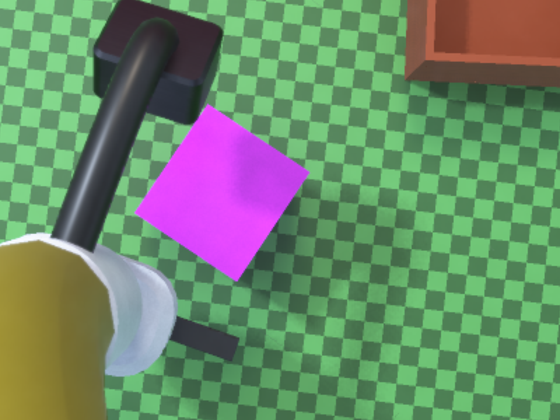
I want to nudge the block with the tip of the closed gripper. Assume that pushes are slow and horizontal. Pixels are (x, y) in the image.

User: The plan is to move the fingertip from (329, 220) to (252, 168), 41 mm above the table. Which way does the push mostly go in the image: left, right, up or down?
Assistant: left

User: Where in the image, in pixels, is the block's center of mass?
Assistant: (222, 197)

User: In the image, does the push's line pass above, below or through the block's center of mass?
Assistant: Above it

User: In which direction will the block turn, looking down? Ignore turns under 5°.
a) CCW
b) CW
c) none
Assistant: a
